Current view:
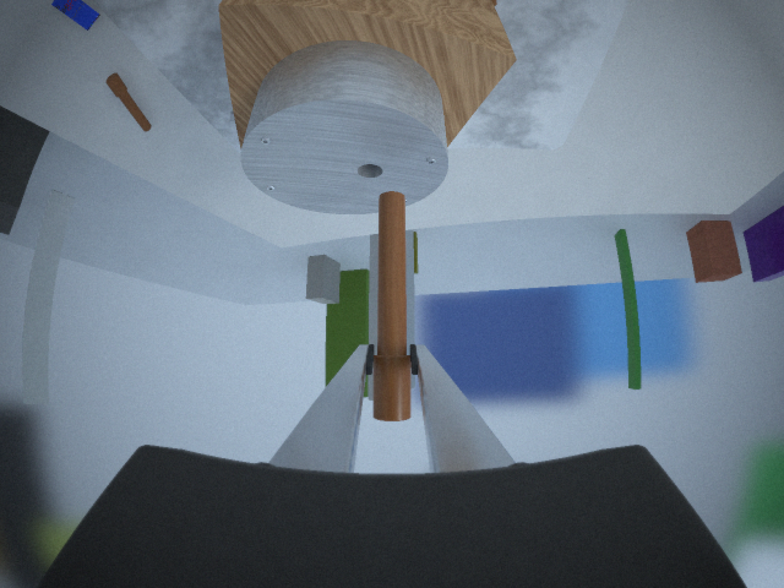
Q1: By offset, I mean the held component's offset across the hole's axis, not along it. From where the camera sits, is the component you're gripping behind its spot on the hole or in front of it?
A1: In front

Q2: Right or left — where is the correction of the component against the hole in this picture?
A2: Left

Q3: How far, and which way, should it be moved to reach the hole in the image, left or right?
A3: 9.8 mm left
